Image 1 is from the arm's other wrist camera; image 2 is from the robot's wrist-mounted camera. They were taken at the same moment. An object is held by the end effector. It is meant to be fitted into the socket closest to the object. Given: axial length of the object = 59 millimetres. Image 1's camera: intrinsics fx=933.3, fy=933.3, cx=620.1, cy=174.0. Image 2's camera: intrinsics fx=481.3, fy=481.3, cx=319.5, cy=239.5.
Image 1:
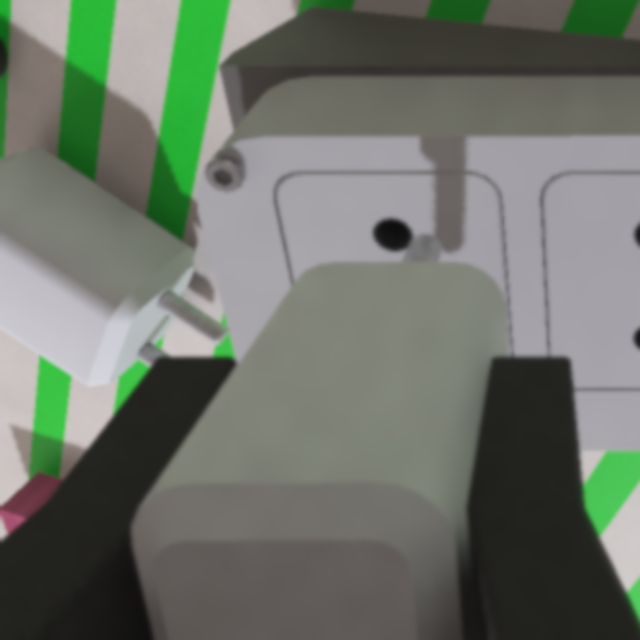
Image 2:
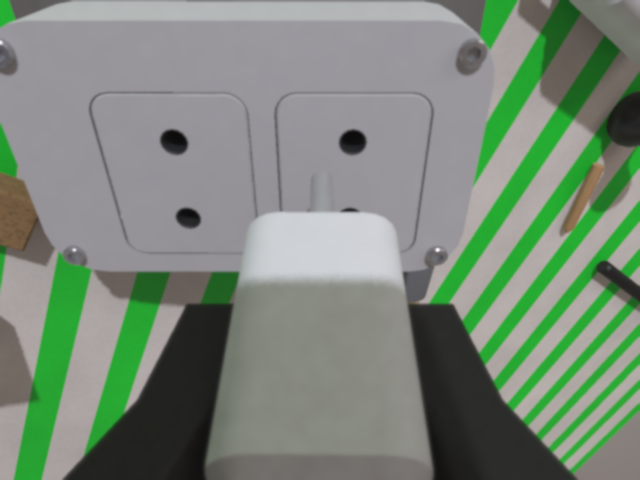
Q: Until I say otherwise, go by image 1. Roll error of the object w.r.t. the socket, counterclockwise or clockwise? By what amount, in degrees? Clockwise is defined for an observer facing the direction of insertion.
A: 0°

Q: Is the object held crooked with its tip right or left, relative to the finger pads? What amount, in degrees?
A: Left, 1°

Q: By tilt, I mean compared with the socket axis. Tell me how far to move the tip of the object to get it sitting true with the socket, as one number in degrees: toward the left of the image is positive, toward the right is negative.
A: 2°

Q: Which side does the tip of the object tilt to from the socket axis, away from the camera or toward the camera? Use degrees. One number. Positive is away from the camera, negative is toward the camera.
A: 8

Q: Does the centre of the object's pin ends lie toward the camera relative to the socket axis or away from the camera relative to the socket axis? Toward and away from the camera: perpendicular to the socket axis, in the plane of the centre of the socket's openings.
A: Toward

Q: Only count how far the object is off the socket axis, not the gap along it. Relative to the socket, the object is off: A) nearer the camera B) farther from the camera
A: A

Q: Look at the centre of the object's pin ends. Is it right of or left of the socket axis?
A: Right

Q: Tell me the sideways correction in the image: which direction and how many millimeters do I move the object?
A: Left, 5.1 mm
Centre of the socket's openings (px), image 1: [400, 288]
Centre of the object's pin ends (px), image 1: [431, 308]
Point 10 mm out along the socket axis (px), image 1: [385, 331]
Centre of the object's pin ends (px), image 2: [322, 214]
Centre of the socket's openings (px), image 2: [351, 182]
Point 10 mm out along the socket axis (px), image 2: [353, 205]
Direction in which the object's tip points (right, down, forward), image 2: [0.01, -0.69, 0.72]
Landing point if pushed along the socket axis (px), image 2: [322, 194]
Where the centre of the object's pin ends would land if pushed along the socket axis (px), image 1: [441, 272]
